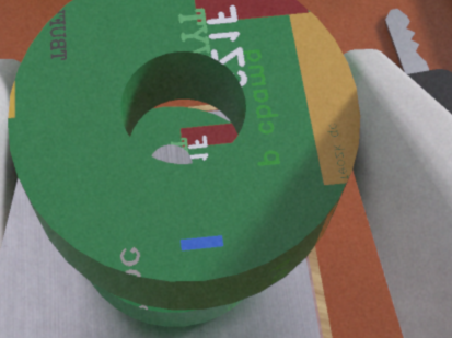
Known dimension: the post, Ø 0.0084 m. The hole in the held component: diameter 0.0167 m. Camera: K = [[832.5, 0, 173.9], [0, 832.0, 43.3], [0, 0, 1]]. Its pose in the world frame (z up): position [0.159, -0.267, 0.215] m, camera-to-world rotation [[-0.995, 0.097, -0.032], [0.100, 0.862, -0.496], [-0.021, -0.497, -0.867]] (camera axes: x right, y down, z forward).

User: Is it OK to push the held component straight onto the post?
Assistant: Not yet. Shift the held component 12.7 mm away from the camera. Then guide it straight on.

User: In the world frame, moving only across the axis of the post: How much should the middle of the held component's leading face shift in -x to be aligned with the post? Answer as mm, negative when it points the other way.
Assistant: -1.7

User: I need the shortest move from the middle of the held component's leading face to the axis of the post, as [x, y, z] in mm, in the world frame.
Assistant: [1.7, -12.8, 0.0]

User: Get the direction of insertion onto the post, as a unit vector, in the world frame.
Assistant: [0.00, 0.00, -1.00]

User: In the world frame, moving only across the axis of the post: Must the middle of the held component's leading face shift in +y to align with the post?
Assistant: no
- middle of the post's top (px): [170, 164]
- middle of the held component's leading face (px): [184, 149]
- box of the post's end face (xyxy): [149, 144, 192, 185]
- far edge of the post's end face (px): [169, 144]
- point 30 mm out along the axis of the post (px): [166, 97]
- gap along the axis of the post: 37.9 mm
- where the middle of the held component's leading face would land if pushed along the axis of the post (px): [186, 227]
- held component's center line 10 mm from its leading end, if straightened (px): [183, 121]
